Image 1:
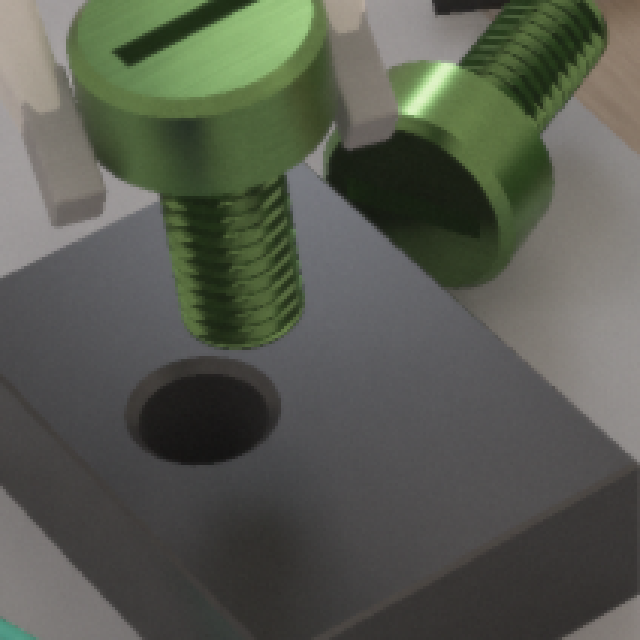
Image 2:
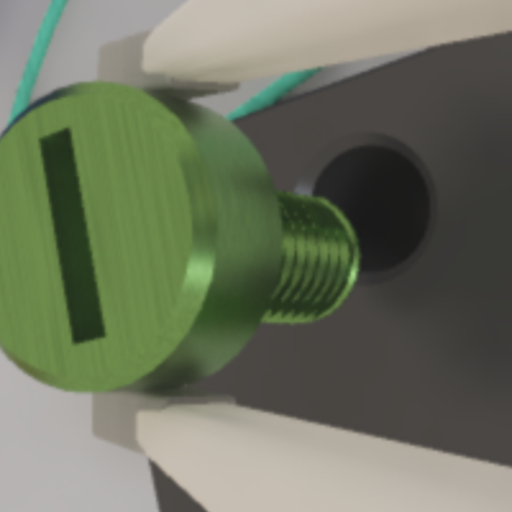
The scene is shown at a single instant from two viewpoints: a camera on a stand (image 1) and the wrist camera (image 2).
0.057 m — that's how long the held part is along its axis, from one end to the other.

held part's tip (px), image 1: [243, 310]
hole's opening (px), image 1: [202, 410]
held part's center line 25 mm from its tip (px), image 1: [223, 189]
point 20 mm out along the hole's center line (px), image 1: [191, 317]
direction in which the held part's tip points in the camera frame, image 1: [0.09, 0.67, 0.73]
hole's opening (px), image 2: [362, 208]
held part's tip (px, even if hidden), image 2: [301, 259]
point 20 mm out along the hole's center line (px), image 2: [302, 204]
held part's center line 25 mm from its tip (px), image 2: [214, 250]
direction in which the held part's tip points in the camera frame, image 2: [0.68, 0.07, 0.73]
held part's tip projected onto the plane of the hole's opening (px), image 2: [358, 259]
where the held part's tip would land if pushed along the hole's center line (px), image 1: [252, 398]

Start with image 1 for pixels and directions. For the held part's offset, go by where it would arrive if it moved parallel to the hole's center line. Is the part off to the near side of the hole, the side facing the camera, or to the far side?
far

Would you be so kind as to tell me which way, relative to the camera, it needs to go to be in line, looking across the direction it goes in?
Toward the camera

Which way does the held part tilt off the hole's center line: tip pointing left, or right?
right

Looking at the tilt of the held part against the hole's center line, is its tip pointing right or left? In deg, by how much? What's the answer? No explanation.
2.8° right

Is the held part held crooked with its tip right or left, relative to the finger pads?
right
